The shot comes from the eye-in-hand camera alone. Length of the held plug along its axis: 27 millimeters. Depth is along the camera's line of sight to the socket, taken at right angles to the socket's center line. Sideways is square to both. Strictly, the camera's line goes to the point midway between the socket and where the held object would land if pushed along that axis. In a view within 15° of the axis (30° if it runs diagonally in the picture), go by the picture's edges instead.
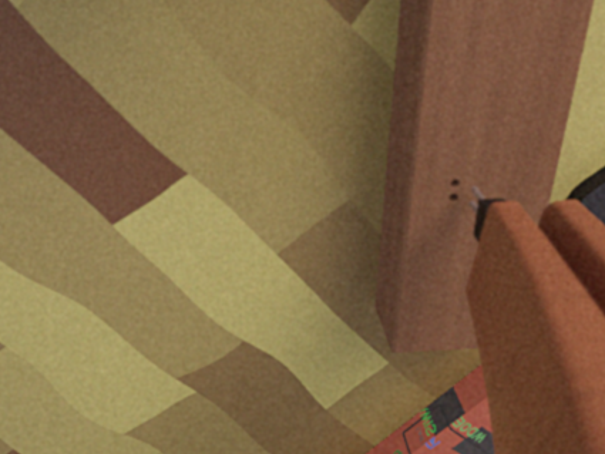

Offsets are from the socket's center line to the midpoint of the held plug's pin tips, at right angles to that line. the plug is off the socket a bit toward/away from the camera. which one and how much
away, 1.6 mm

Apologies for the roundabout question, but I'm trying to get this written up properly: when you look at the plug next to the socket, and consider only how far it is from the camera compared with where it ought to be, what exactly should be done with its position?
Move it closer to the camera

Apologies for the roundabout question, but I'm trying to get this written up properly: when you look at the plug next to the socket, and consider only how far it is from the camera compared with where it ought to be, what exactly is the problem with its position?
It's too far from the camera

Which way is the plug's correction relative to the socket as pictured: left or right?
Left
